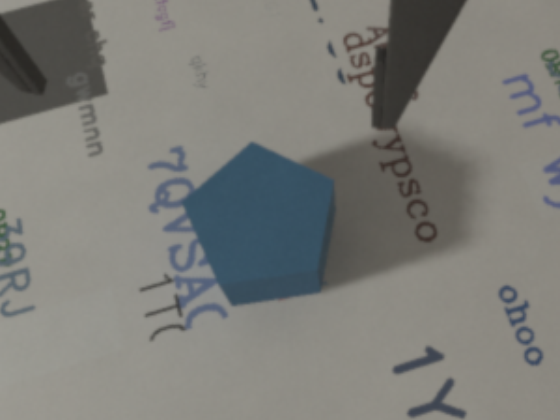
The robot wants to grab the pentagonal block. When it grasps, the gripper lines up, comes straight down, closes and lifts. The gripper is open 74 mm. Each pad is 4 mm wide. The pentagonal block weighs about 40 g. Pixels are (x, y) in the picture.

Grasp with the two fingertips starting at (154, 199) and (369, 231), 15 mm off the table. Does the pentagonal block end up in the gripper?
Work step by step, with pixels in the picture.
Way in: clear.
The fingers overlap it by 13 mm from their tips.
Width at the pads: 44 mm
Once gripped, the pads press on it about 20° from head-on.
Weight: about 40 g
Center of mass: (265, 228), 5 mm horizontally from the middle of where it's gripped
The pads can hold that.
Answer: Yes
